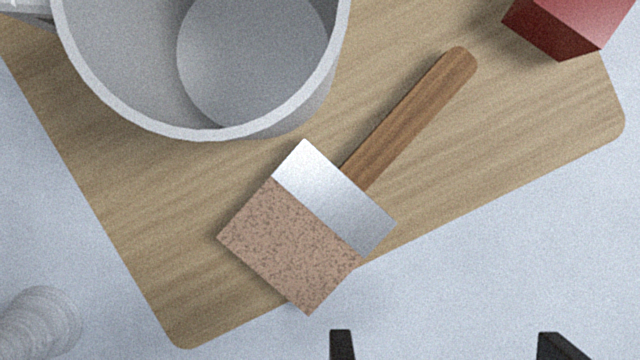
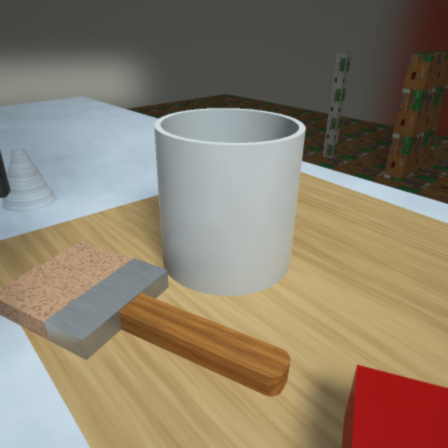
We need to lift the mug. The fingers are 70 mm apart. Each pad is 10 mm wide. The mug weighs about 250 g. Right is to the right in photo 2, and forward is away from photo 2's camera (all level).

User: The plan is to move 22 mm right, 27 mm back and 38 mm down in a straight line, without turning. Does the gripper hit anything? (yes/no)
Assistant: no
